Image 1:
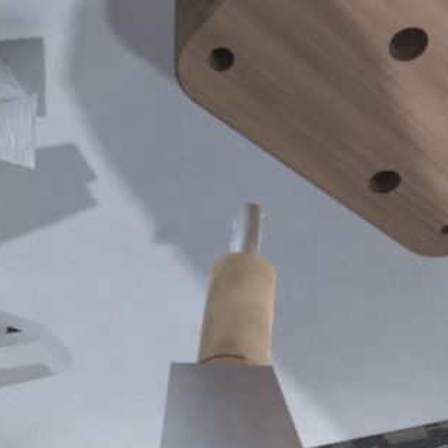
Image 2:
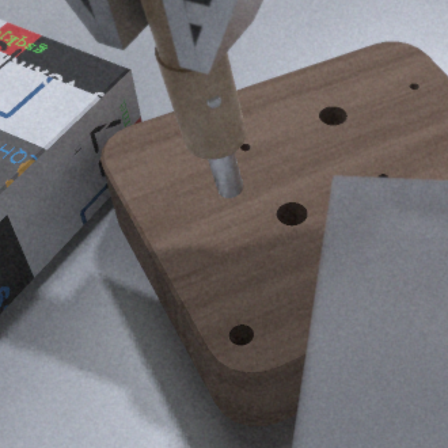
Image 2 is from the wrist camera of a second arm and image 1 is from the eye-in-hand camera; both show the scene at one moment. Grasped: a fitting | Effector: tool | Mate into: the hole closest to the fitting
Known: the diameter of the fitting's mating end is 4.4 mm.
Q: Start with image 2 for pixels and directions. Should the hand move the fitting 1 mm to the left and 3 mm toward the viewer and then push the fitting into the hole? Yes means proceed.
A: No. Swing the fitting's tail end 6° to the right and 4° away from the viewer, pivoting on its leading end. Then make that move, and push it straight in.
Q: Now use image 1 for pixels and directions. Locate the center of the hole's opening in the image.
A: [220, 59]
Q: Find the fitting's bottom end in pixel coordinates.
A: [248, 213]
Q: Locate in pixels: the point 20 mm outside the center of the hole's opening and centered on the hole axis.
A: [223, 133]
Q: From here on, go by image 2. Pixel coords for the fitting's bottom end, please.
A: [230, 188]
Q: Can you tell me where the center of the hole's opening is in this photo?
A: [241, 334]
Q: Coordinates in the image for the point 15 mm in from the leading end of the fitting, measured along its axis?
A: [212, 127]
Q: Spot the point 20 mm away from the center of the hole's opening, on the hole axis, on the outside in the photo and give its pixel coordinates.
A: [234, 274]
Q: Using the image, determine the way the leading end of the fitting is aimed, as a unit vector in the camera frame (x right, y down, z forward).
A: [0.06, 0.52, 0.85]
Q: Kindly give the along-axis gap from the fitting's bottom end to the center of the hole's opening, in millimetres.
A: 39
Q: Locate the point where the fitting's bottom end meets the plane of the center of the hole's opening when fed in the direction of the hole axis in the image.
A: [245, 320]
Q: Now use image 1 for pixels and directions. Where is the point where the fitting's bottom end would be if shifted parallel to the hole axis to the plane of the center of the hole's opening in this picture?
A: [239, 55]
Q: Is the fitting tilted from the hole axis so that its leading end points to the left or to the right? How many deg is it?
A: 6° right
